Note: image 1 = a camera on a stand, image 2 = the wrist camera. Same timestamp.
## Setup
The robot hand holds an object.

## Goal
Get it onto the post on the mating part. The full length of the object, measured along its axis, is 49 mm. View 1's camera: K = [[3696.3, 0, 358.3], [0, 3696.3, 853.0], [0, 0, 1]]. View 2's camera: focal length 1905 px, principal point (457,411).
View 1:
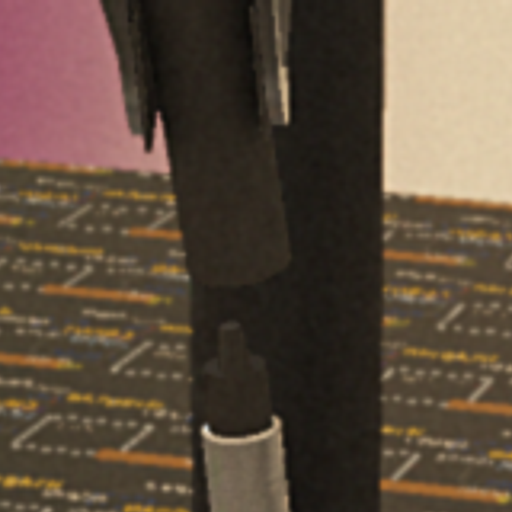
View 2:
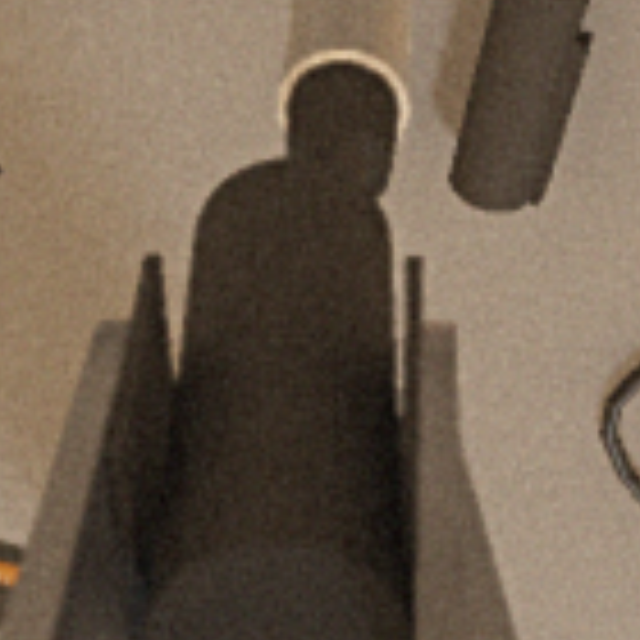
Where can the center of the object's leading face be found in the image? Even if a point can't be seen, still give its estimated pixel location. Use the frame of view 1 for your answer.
(239,264)

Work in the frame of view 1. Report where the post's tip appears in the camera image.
(229,325)

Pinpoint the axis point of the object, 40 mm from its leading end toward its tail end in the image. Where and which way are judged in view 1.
(199,22)

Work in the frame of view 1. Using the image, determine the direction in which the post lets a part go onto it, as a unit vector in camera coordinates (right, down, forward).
[0.08, 0.86, 0.50]

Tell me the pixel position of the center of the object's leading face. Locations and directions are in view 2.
(293,243)

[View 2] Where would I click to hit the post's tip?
(335,209)

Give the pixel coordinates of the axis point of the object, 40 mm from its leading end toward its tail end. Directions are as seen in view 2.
(281,550)

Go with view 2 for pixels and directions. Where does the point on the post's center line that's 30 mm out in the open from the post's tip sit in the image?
(317,428)

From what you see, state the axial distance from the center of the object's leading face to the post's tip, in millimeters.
12 mm

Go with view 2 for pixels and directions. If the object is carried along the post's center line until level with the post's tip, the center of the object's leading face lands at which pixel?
(301,166)

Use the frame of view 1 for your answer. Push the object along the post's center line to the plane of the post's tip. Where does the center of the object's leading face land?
(246,335)

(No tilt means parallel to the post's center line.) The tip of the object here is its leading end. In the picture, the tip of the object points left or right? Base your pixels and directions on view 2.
left

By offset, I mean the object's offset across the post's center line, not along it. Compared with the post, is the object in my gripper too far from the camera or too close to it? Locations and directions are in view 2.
It's too close to the camera.

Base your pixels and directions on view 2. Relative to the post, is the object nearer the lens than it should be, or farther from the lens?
Nearer

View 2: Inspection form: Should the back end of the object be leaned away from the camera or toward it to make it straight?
The back end should be leaned 5° away from the camera.

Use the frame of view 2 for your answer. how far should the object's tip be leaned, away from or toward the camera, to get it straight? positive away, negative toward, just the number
-5°

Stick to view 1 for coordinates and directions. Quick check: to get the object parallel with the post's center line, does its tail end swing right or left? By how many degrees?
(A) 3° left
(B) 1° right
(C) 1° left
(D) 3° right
D

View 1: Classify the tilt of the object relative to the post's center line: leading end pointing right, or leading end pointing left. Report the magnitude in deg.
Right, 3°
